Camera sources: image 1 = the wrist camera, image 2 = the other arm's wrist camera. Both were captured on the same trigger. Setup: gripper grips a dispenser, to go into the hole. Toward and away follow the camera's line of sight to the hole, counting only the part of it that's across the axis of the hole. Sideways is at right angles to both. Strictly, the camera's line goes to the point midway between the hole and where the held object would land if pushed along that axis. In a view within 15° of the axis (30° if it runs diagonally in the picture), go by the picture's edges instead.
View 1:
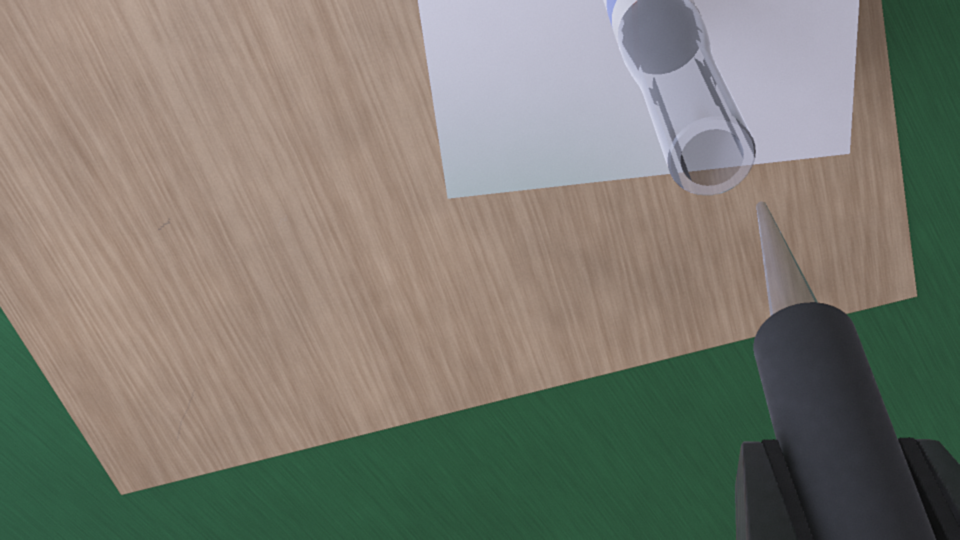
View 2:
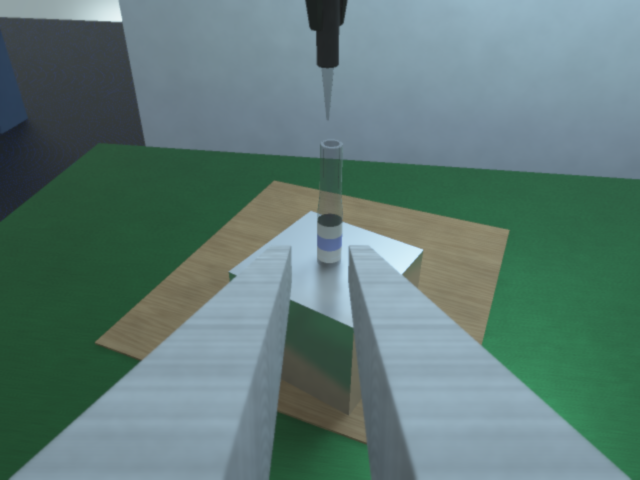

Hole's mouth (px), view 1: (712, 157)
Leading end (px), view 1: (761, 205)
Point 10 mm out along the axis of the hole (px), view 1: (724, 187)
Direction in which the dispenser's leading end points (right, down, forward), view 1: [0.03, -0.58, 0.81]
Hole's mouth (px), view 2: (331, 143)
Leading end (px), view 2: (327, 120)
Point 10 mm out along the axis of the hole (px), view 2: (331, 128)
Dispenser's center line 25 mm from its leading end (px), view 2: (327, 77)
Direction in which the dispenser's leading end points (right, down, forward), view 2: [0.01, 0.87, 0.49]
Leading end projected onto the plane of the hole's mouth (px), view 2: (327, 145)
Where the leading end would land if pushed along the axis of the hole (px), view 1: (738, 156)
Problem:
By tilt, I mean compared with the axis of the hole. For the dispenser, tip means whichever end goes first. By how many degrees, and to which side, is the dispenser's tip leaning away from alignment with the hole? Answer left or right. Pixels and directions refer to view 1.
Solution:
3.9 degrees, right
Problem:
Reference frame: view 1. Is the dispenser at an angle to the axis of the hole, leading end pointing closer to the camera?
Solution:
Yes
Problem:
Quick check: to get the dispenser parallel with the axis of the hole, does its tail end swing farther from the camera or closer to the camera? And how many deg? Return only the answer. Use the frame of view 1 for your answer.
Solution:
1.8° closer
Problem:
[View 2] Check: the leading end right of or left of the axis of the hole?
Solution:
Left
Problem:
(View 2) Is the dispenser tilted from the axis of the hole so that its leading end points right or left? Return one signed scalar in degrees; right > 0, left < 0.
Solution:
+1.0
